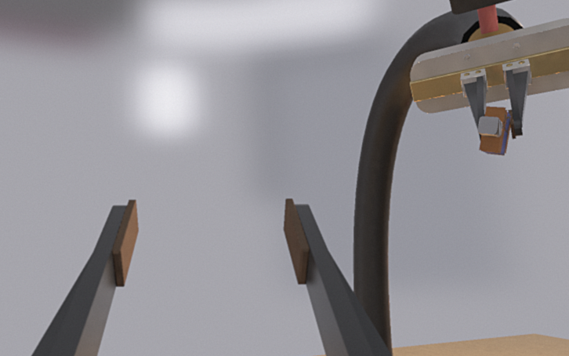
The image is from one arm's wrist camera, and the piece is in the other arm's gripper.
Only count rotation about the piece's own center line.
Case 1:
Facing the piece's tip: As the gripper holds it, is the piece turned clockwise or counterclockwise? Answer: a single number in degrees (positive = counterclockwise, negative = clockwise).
-15.8
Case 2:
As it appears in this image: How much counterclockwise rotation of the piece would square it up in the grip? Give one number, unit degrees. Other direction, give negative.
15.8
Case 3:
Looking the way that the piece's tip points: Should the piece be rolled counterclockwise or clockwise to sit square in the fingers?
Clockwise
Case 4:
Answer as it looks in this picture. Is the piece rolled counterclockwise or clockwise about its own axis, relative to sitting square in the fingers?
Clockwise
